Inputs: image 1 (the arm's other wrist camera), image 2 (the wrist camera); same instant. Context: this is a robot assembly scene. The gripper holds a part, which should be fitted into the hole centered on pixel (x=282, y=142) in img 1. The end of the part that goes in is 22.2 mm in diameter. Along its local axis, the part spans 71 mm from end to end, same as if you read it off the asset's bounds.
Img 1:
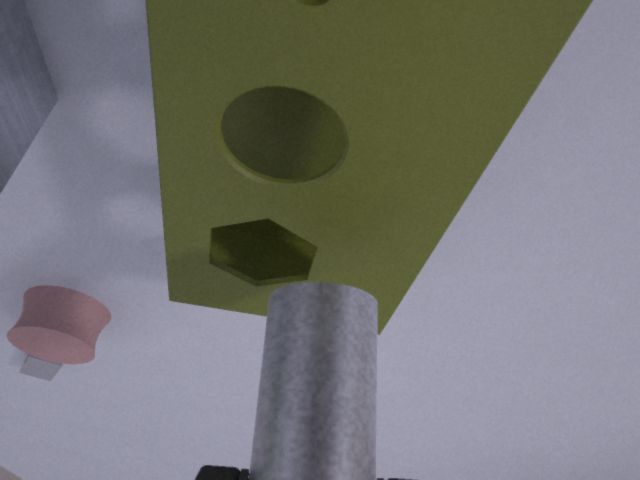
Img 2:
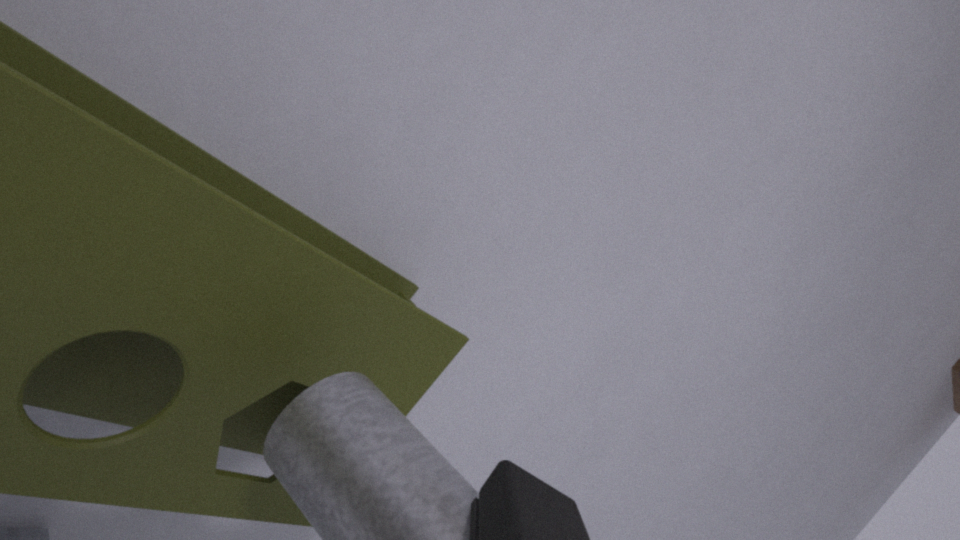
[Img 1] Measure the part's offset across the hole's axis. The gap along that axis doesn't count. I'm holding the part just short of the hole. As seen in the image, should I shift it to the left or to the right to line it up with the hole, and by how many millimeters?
To the left, 11.5 mm

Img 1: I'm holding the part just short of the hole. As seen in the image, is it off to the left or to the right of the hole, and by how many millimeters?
To the right, 11.5 mm

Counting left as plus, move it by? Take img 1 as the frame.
11.5 mm

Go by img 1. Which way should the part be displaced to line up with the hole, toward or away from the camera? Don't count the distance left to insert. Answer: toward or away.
toward

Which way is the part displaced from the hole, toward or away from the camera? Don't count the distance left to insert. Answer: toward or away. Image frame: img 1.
away

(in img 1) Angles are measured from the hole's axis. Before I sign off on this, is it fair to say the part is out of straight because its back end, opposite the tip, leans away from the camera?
Yes

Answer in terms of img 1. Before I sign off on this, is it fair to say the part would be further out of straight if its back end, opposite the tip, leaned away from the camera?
Yes

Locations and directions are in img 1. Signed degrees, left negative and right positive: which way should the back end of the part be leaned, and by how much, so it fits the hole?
-2°

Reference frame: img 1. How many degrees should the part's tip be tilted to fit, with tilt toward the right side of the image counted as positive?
2°
